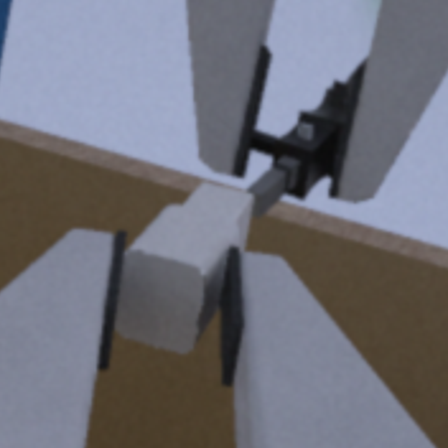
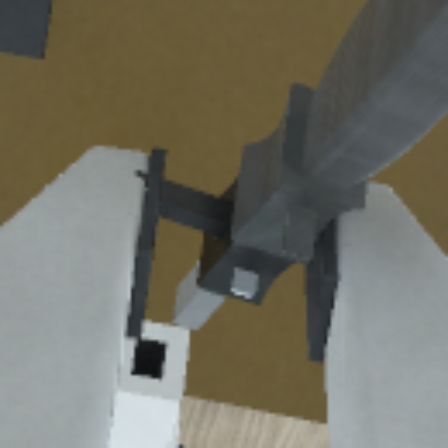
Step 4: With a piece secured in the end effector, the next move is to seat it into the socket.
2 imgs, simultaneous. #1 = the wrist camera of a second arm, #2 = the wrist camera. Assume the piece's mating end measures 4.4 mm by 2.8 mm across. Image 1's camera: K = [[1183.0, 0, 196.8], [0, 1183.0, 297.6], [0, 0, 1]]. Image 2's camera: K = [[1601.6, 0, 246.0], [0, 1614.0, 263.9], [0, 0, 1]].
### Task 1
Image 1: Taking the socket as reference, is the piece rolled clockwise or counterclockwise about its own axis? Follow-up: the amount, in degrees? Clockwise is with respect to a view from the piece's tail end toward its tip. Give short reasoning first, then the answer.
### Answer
Across its tip, its midline runs from (245, 201) to (260, 207)
Matched to the socket, that would run from (245, 201) to (260, 207)
So it's rolled about 0°
So: 0°
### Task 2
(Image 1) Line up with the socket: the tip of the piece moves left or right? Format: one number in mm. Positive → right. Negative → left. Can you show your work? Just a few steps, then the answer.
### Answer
Tip at (252, 204), socket at (222, 217)
Gap along the axis ≈ 9.0 mm
Pushed straight in, it lands at (238, 224)
Its miss has a component of 15.7 px right
Scale that way ≈ 6.47 px/mm
Offset = 15.7 / 6.47 = 2.4 mm
So: -2.4
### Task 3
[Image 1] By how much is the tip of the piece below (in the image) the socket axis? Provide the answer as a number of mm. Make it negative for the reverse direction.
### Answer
0.8
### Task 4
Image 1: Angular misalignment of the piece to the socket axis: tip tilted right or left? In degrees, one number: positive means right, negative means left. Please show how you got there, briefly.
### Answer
Tip at (252, 204)
30 mm back along its center line: (332, 130)
If it were straight, that would be at (293, 147)
The difference has a component of 39.1 px right
At about 5.59 px/mm, that's 39.1 / 5.59 = 7.0 mm
Its tail end leans asin(7.0 / 30) = 13° that way, so its tip points left
So: -13
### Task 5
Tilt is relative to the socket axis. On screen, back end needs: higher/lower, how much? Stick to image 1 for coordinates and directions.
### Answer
Lower, 8°
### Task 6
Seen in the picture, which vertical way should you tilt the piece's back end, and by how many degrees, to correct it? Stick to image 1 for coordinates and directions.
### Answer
Down, 8°
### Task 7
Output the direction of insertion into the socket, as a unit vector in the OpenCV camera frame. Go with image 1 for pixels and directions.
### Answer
[-0.28, 0.40, -0.87]
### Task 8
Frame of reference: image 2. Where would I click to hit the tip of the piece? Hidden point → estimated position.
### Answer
(186, 309)
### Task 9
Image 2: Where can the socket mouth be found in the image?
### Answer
(149, 358)
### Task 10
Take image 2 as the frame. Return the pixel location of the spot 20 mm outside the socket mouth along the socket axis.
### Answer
(180, 241)
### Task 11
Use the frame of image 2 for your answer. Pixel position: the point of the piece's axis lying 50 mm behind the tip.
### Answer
(409, 49)
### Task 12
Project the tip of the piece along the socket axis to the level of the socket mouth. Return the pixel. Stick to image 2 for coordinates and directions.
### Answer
(172, 359)
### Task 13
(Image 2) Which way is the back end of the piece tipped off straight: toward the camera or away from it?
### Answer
The back end is tipped toward the camera.
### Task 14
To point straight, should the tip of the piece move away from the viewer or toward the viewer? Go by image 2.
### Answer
toward
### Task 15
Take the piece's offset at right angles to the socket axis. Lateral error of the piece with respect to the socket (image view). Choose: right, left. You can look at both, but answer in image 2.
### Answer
Right
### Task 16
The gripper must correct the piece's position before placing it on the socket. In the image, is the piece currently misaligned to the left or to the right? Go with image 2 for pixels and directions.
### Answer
To the right
